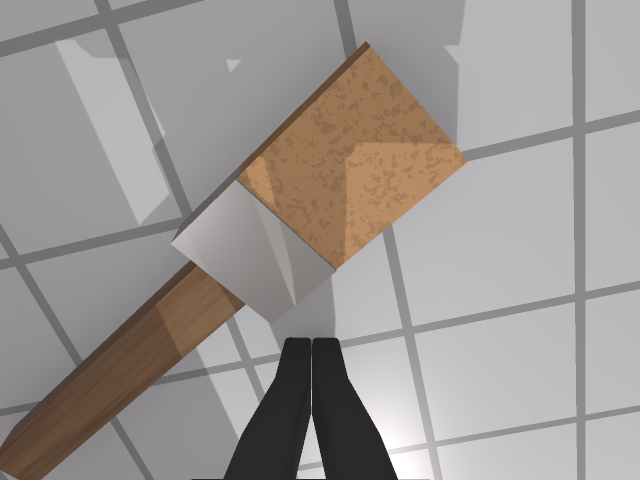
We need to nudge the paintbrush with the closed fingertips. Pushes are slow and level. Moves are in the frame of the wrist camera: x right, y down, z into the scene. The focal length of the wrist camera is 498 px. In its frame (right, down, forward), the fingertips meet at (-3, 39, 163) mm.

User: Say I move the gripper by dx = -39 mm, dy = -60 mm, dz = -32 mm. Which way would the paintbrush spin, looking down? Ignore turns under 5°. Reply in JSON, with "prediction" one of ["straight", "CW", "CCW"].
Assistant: {"prediction": "CCW"}

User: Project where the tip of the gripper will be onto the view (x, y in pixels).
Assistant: (161, 158)

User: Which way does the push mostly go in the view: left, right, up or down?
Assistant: up

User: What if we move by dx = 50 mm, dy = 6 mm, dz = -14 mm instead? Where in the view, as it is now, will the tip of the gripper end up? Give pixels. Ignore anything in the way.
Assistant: (478, 388)
